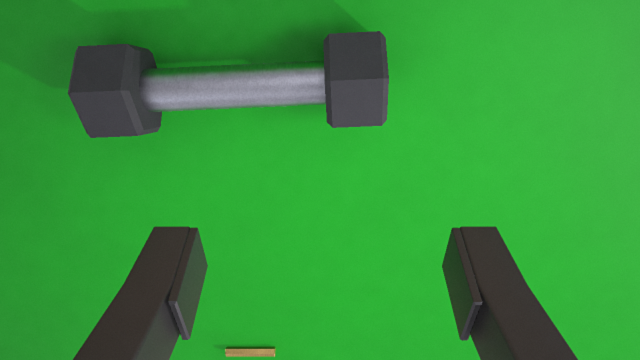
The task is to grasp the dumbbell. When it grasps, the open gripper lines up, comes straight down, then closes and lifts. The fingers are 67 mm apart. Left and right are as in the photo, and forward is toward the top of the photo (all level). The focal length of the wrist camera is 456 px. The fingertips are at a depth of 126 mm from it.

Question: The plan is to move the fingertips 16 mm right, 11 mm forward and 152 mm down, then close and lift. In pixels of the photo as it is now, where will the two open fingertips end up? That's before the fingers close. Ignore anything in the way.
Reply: [289, 6] and [420, 6]

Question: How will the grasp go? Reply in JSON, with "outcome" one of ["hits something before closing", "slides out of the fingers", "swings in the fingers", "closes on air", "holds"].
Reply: {"outcome": "closes on air"}

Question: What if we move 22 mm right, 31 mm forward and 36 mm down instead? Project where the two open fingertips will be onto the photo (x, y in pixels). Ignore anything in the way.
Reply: [287, 84] and [517, 83]

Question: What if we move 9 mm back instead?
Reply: [208, 267] and [440, 267]
